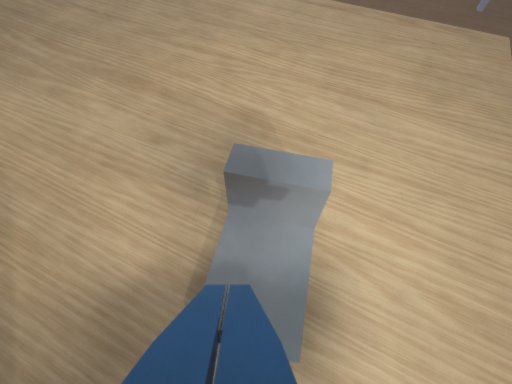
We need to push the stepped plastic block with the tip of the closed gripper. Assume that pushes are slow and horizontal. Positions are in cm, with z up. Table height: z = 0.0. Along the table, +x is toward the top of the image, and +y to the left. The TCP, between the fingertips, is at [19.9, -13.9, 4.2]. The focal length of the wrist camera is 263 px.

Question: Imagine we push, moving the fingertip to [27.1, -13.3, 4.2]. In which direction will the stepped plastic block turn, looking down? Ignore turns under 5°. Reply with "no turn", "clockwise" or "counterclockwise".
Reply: clockwise

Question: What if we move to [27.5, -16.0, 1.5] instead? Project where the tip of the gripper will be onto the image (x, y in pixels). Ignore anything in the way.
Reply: [268, 183]

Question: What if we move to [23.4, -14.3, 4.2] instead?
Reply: [240, 216]

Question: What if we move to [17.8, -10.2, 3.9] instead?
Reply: [129, 345]

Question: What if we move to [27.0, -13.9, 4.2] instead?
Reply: [235, 162]

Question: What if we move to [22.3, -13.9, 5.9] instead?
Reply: [228, 220]

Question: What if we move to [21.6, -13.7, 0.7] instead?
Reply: [231, 273]
